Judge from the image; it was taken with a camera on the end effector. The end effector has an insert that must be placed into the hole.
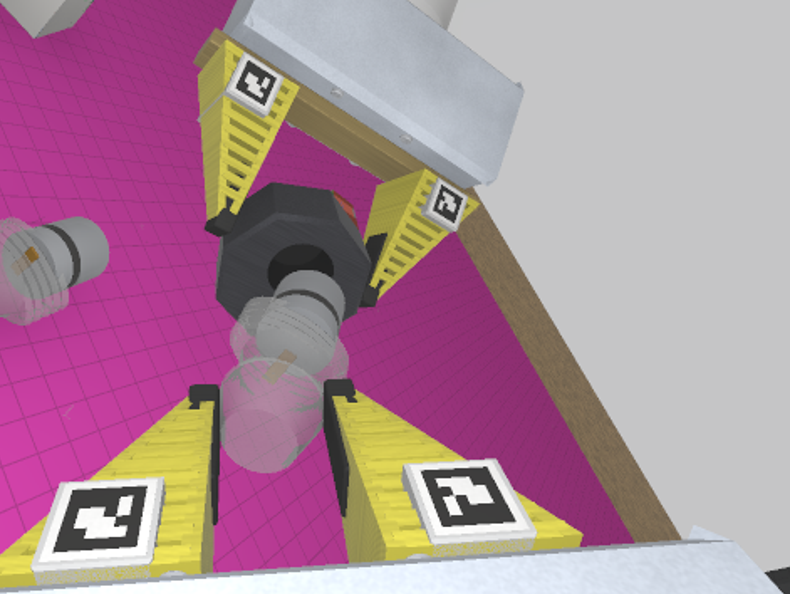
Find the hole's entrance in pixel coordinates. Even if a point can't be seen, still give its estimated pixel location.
(300, 272)
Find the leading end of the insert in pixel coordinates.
(310, 300)
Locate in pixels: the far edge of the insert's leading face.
(313, 330)
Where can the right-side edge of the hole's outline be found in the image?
(333, 266)
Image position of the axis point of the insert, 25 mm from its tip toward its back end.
(296, 338)
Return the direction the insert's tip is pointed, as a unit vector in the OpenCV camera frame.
[0.18, -0.40, 0.90]
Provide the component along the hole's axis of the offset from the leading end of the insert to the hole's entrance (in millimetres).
20
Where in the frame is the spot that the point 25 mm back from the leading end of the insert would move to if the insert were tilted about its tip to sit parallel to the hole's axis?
(319, 348)
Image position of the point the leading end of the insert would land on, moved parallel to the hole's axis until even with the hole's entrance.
(304, 269)
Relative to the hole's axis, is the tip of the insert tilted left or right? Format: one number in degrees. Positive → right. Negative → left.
14
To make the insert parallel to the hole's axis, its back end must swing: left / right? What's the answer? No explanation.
right
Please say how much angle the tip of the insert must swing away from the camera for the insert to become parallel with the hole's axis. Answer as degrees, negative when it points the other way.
-11
